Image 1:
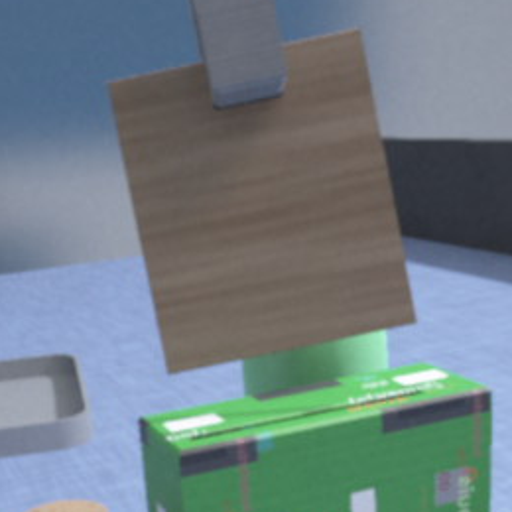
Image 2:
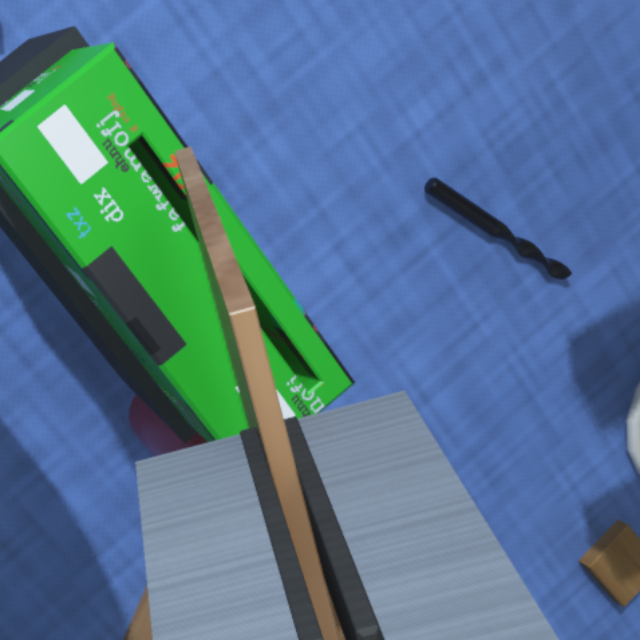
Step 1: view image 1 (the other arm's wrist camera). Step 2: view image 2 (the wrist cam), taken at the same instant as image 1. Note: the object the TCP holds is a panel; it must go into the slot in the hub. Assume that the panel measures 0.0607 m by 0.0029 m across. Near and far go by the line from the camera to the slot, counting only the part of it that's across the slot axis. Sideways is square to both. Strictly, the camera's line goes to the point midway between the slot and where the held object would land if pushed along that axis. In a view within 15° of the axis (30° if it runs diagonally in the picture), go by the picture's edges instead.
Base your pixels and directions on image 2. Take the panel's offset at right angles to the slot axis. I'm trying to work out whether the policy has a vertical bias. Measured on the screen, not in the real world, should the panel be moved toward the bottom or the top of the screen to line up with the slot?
Top
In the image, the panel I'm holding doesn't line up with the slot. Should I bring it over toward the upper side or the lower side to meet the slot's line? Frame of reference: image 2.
upper
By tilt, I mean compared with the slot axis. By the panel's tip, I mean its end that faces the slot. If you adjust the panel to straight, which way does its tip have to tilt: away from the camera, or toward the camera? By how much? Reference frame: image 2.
Toward the camera, 6 degrees
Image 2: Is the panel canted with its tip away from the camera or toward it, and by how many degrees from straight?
Tip away from the camera, 6°
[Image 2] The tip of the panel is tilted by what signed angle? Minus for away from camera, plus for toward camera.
-6°
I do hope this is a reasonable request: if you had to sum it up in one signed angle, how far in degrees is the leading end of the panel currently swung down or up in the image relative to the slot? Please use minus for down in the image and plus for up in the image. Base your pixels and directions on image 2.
+15°
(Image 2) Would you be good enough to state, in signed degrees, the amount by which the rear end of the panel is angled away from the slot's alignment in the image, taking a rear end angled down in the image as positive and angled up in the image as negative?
+15°
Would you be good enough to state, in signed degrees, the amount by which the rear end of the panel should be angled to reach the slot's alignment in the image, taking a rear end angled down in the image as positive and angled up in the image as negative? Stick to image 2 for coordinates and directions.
-15°
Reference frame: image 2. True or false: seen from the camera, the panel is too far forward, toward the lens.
True
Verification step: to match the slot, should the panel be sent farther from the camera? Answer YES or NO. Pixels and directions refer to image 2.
YES
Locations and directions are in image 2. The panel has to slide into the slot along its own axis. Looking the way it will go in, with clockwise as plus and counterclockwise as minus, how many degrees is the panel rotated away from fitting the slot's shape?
+20°
